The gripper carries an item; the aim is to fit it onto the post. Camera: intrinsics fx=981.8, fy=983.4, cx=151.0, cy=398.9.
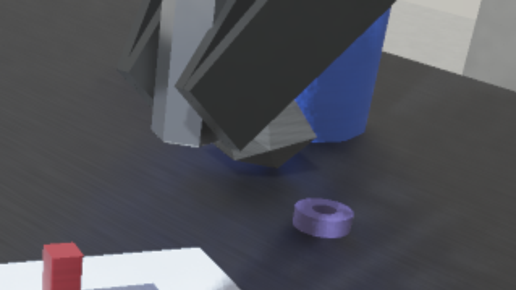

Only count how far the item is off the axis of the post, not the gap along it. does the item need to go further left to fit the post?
yes
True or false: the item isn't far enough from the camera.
False
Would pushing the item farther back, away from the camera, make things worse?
Yes
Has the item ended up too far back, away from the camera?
Yes
